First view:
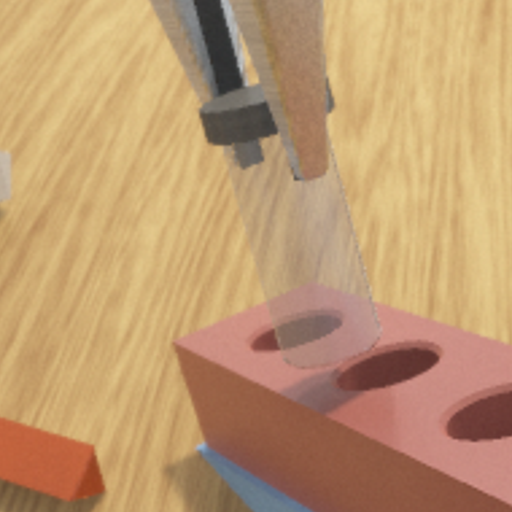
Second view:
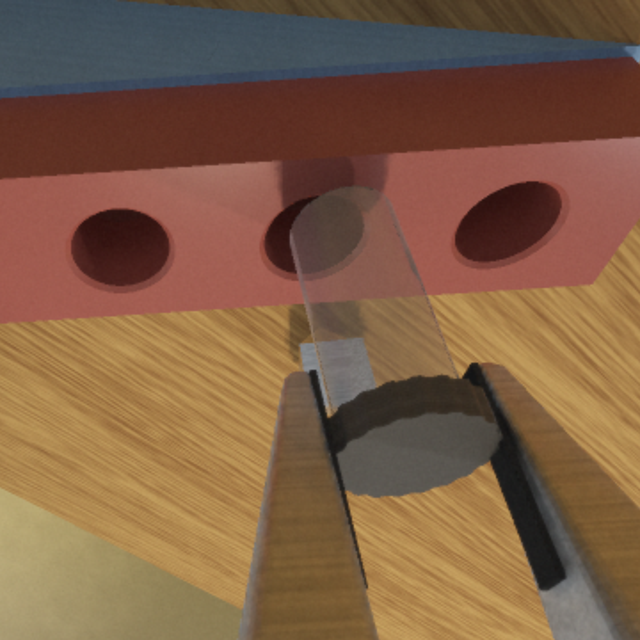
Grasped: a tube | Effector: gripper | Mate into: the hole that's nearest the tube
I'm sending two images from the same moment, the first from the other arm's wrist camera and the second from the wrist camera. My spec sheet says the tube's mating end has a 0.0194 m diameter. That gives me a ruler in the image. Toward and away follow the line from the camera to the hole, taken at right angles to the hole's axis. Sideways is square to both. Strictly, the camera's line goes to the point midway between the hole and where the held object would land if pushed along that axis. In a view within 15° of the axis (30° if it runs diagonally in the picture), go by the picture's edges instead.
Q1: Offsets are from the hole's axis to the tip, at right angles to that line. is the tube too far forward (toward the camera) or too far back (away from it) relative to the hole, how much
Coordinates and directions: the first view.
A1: too far forward, 1.5 mm
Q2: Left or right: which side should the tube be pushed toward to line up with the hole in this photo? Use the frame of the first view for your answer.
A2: right
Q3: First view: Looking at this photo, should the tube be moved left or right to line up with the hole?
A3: It should be moved right.
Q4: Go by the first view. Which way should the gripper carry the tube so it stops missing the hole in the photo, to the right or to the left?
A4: It should carry it to the right.
